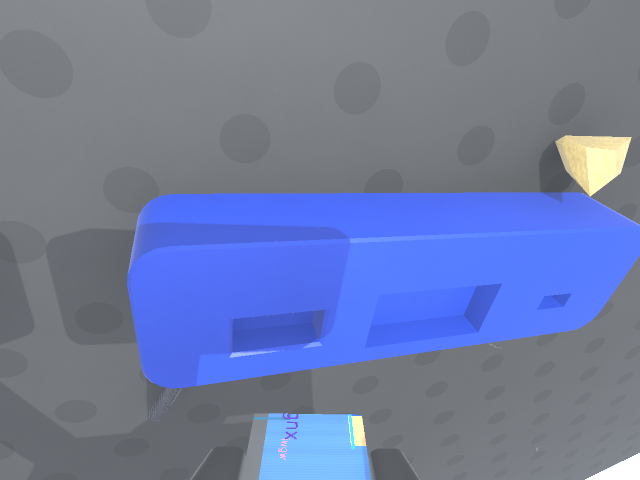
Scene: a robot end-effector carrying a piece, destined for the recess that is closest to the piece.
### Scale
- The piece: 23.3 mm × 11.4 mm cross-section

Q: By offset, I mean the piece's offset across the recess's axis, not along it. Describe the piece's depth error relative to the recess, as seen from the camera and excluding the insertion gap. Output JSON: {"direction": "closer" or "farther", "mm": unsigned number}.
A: {"direction": "farther", "mm": 7}

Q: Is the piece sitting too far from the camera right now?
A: Yes

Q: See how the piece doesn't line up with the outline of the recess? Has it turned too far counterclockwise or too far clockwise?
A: counterclockwise

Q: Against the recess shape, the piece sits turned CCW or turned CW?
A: CCW

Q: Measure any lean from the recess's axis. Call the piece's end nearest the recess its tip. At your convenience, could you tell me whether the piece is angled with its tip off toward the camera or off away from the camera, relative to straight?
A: Away

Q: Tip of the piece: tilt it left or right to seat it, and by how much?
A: Left by 13°

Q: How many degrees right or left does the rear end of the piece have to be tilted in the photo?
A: 13° right.

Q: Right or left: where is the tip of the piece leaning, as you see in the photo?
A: right
